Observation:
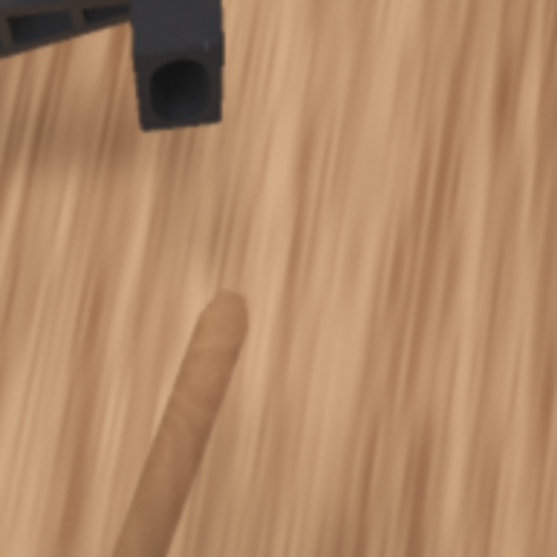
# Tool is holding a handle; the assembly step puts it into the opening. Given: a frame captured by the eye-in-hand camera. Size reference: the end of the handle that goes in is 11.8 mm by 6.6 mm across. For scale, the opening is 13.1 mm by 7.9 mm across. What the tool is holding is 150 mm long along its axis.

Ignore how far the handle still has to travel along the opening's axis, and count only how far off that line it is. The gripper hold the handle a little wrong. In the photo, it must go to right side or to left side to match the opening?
Left side
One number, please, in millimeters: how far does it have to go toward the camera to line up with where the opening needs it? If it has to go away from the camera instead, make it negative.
+2 mm
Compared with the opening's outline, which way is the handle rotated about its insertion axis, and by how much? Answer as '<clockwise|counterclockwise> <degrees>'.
clockwise 8
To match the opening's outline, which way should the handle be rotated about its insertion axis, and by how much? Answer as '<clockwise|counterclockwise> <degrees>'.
counterclockwise 8
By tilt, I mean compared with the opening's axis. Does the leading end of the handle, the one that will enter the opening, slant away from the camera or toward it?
toward
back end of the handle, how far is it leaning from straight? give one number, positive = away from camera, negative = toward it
+2°
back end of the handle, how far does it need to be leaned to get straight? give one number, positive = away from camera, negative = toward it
-2°
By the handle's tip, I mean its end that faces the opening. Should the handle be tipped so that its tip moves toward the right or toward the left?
Its tip should move toward the left.
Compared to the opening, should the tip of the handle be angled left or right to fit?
Left.
